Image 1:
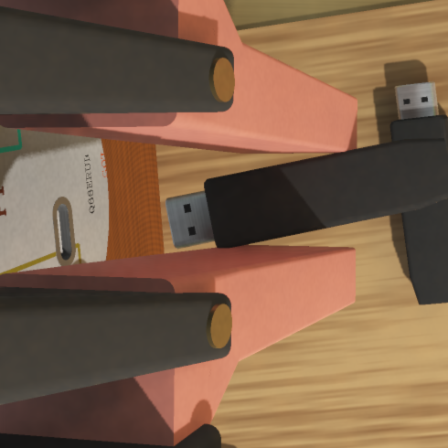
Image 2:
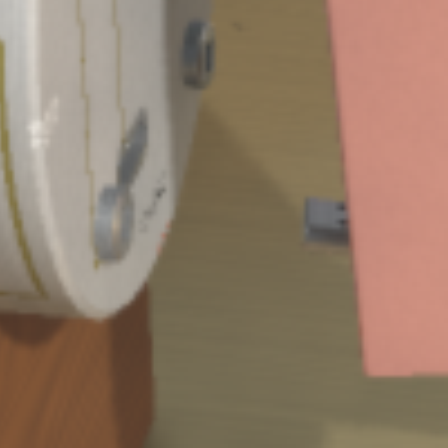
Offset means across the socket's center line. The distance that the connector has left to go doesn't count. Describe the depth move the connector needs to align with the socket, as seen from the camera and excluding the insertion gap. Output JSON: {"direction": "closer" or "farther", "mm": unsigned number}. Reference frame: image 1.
{"direction": "closer", "mm": 5.4}

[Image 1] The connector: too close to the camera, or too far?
Too far

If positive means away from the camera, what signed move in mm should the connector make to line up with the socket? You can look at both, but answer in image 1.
-5.4 mm

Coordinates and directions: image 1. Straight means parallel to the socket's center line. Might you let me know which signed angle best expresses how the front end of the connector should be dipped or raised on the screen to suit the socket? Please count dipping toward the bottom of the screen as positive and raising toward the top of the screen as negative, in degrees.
-11°

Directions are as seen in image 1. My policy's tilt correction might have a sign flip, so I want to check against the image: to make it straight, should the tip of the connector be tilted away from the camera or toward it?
The tip should be tilted away from the camera.

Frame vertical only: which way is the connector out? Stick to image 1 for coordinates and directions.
Toward the top

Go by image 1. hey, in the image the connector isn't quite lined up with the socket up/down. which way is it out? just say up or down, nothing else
up

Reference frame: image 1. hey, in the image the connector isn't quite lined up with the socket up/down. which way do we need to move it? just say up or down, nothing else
down
